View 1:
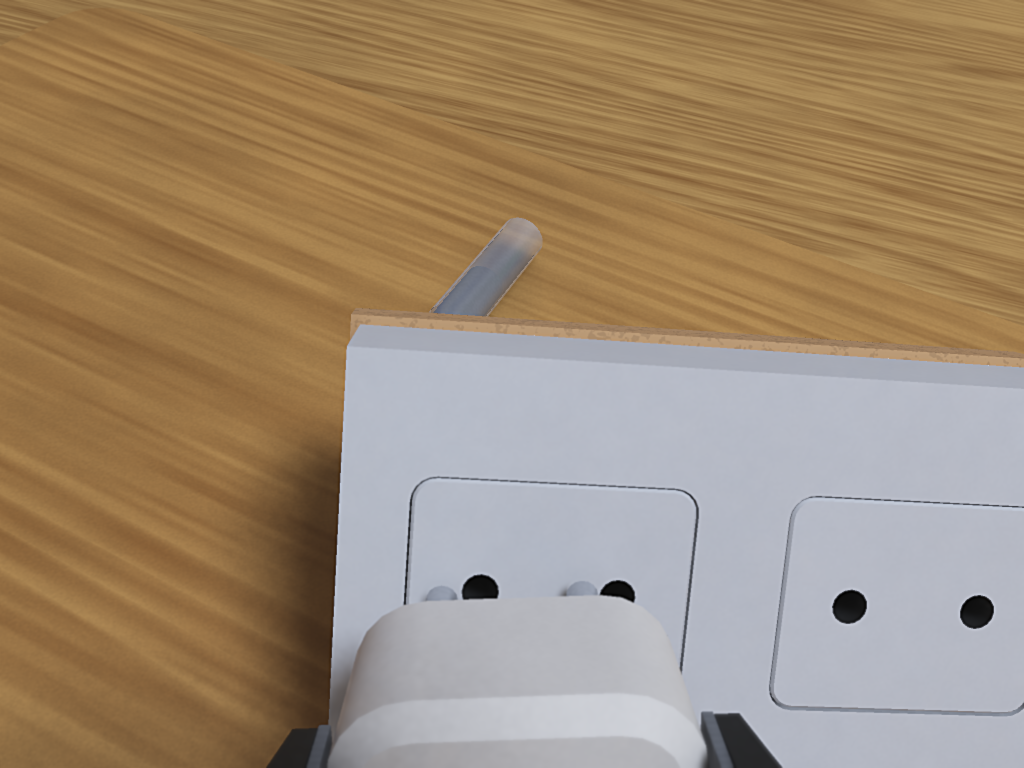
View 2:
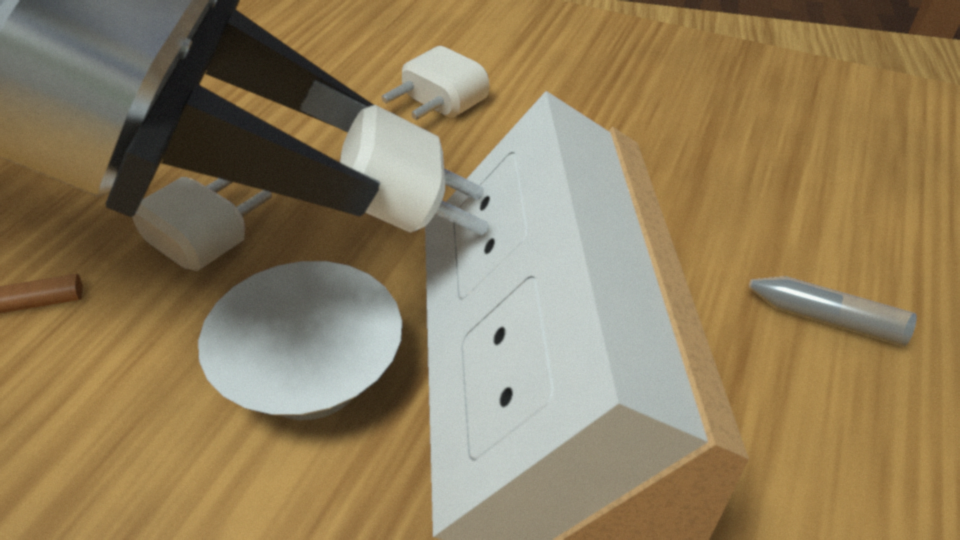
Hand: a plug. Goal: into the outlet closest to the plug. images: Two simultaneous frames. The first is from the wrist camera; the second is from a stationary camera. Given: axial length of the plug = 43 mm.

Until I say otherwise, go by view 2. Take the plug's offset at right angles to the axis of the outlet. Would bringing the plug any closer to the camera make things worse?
No
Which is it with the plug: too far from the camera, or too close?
Too far from the camera, 4 mm.
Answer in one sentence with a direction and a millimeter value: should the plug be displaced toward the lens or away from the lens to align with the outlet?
It should be displaced 4 mm toward the lens.
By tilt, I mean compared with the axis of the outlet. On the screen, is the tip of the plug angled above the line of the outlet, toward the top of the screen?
Yes
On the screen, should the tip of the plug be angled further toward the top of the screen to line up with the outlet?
No
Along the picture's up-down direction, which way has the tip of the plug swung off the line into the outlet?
Upward
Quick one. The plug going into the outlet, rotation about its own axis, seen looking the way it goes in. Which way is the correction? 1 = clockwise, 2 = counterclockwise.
1
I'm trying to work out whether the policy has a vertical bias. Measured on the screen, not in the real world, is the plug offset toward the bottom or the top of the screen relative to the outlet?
Top
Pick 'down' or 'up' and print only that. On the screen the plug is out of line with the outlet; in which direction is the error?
up
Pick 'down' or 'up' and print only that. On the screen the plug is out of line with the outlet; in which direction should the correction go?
down
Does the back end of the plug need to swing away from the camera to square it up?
No
